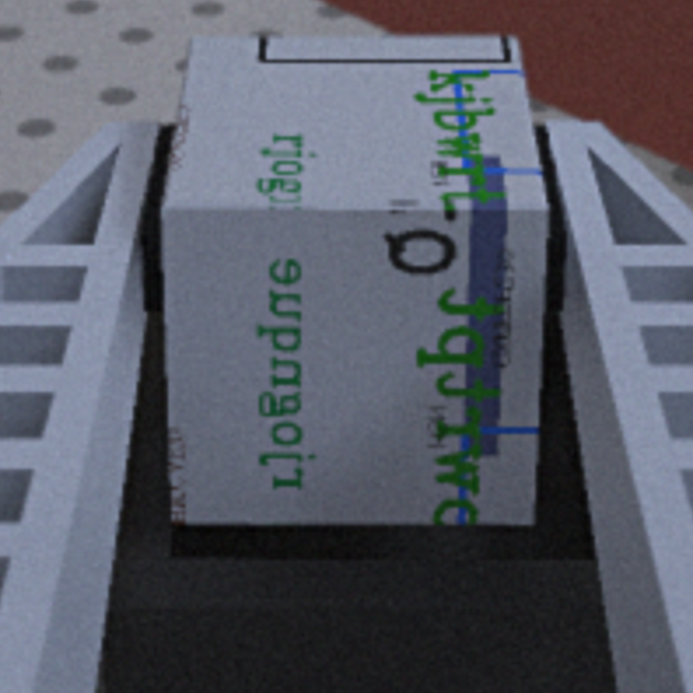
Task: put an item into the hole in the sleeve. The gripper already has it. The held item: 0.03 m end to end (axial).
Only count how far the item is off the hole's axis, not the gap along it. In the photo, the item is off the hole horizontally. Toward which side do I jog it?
The right side
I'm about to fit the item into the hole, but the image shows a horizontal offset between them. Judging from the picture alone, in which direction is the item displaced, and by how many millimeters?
Left, 3 mm.
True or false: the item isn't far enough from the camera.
True
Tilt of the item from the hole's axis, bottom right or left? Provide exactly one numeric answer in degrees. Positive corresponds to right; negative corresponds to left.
0
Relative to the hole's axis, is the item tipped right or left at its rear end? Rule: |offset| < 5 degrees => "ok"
ok
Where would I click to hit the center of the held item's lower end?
(352, 416)
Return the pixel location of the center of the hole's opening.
(383, 423)
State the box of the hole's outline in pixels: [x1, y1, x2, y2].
[169, 311, 607, 559]
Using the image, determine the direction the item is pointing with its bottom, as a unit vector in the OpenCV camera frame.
[0.00, 0.93, 0.36]
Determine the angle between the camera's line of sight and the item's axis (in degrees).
54 degrees
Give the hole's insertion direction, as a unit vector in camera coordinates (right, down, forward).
[0.00, 0.93, 0.36]
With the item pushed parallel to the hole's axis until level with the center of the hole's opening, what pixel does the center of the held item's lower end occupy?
(351, 442)
